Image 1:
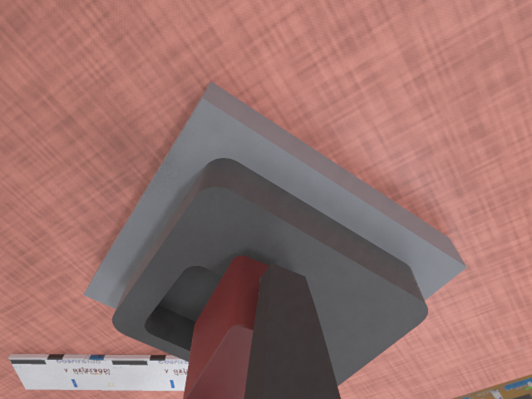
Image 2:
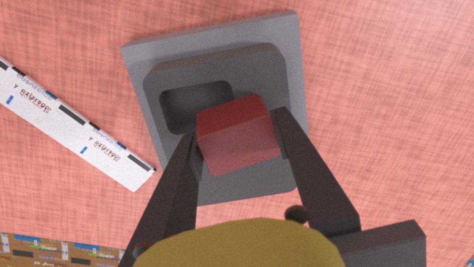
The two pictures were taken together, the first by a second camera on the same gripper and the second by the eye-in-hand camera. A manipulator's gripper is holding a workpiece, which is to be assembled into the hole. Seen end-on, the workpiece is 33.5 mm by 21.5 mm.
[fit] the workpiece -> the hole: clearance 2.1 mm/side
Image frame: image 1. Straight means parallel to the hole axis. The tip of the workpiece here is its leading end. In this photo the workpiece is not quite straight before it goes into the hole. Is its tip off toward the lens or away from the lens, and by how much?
Away from the lens, 5°
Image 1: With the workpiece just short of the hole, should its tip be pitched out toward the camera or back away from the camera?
Out toward the camera
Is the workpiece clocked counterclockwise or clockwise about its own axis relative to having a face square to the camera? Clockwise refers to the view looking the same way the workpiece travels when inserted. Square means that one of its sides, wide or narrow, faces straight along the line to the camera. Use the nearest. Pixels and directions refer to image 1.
clockwise
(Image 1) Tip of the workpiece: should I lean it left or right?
Right.
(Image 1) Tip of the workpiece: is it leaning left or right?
Left.
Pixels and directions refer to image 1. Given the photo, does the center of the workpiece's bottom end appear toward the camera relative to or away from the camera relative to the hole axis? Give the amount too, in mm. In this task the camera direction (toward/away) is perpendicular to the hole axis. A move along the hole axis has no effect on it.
toward, 11.4 mm
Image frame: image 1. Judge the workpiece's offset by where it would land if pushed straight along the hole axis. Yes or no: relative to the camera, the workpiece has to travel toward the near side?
No
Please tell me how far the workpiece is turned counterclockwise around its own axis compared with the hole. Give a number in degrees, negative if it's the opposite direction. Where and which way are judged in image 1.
6
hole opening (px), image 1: x=198, y=313
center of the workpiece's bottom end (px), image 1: x=244, y=304
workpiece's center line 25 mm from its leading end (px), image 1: x=243, y=371
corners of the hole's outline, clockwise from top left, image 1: x=191, y=260, x=261, y=296, x=203, y=357, x=139, y=329
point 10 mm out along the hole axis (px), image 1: x=192, y=337
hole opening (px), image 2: x=198, y=108
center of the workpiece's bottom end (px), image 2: x=232, y=120
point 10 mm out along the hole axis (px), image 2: x=197, y=116
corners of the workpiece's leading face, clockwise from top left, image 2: x=194, y=112, x=258, y=91, x=268, y=128, x=208, y=147
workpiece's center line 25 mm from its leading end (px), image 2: x=239, y=144
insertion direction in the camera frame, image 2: [-0.02, -0.46, 0.89]
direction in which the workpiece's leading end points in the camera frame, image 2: [-0.12, -0.45, 0.88]
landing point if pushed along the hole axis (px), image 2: x=232, y=117
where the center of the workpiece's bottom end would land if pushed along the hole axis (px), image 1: x=245, y=294
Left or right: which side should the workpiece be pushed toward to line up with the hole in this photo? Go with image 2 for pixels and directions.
left
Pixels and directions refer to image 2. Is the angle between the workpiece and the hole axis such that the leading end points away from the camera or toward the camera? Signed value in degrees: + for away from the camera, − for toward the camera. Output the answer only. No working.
1
